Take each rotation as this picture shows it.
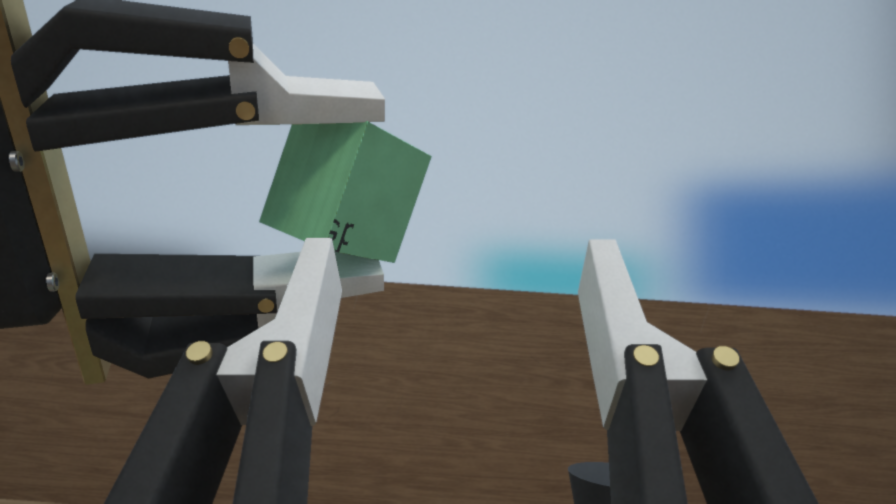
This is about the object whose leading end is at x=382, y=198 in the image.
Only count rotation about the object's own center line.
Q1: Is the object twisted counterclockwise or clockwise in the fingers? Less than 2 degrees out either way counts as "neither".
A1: clockwise
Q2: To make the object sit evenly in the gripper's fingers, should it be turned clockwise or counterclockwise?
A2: counterclockwise
